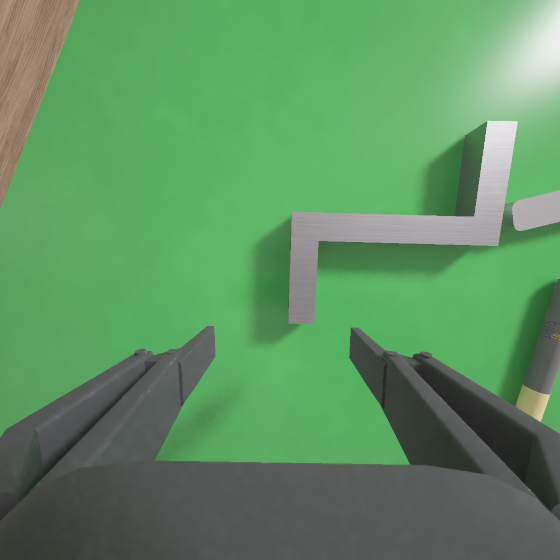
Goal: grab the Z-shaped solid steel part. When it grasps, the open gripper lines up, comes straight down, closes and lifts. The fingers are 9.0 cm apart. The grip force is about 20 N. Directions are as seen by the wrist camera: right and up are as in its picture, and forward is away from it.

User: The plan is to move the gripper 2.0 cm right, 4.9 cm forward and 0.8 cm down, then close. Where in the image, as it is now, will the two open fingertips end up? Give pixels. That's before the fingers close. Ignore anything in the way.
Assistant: [253, 334] and [353, 335]

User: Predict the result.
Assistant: The fingers miss it, and close on air.

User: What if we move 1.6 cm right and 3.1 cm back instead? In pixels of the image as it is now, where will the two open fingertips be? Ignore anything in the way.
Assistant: [226, 358] and [399, 360]

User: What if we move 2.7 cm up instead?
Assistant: [215, 300] and [349, 301]

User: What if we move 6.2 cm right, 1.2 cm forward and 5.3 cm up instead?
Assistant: [305, 263] and [430, 263]

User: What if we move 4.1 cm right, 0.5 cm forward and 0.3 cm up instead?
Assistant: [276, 334] and [406, 335]
